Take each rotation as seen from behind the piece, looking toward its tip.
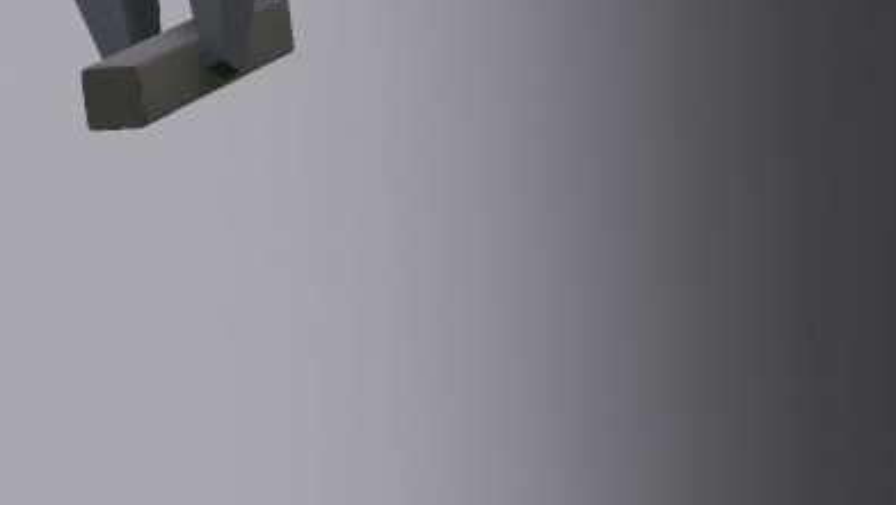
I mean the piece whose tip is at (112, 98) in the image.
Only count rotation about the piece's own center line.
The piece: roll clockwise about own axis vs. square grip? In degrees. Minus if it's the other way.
-22.6
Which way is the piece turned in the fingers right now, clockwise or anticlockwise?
Anticlockwise
